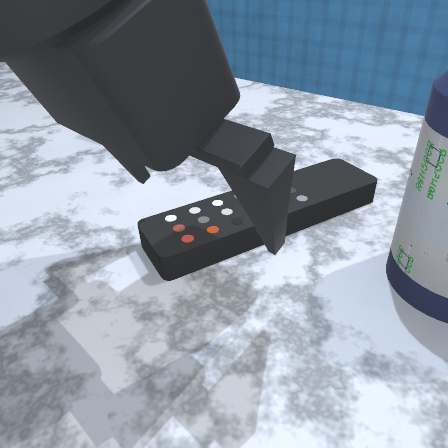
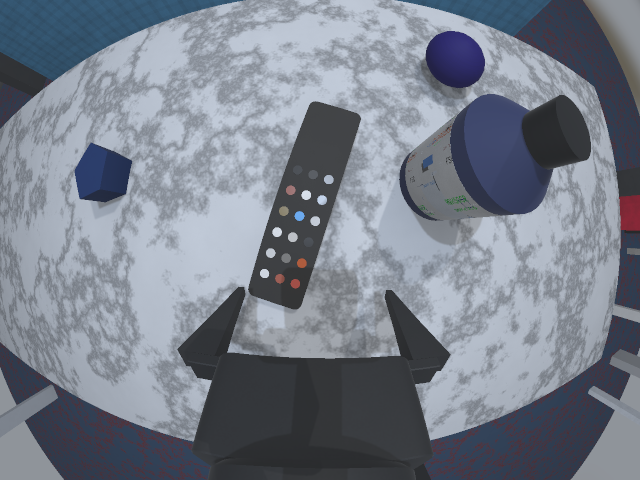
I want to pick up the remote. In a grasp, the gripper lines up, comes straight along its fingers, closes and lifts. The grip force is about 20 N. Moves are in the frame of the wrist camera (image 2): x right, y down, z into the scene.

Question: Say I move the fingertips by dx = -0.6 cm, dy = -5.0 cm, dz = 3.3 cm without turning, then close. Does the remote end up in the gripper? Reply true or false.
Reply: true
